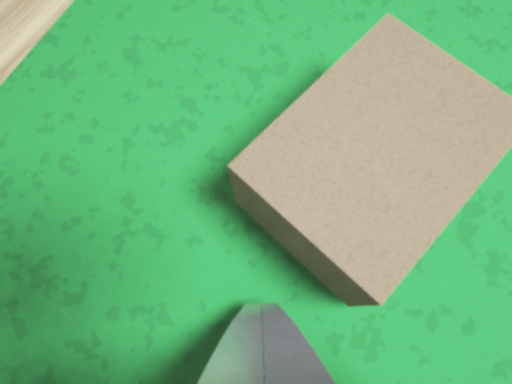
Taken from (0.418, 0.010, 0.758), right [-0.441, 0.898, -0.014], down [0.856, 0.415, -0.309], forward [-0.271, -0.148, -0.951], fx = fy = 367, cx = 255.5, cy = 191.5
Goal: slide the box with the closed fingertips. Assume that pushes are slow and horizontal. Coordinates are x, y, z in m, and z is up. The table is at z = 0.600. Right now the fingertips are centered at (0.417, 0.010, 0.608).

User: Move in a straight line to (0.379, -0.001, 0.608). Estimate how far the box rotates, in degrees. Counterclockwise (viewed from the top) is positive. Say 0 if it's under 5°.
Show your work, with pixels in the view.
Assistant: The push goes from (261, 308) to (277, 212).
In the view, it goes mostly up.
The center of mass is at (367, 163). Projected to the push's height, it's at (359, 175).
The push's line passes left of the center of mass.
Pushing up, left of the center of mass, turns it clockwise.
Answer: -9

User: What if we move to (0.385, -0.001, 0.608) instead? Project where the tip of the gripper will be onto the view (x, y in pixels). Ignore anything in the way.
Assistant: (271, 224)
